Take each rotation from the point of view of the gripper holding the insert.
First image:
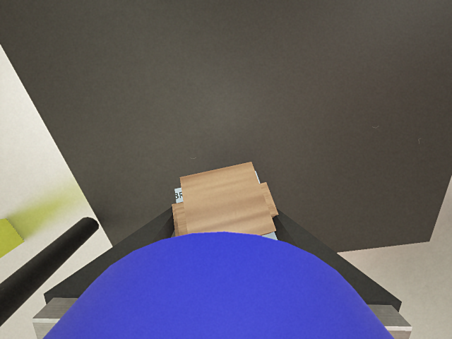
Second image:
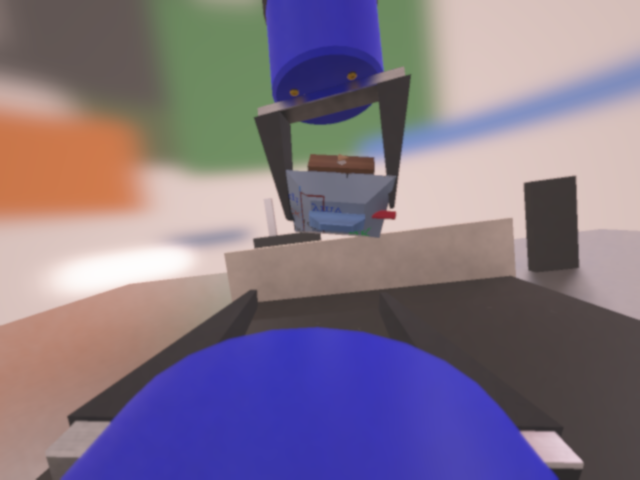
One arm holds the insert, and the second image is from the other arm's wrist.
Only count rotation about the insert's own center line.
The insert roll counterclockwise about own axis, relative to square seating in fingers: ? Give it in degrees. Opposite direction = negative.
15

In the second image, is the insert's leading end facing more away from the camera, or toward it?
Toward
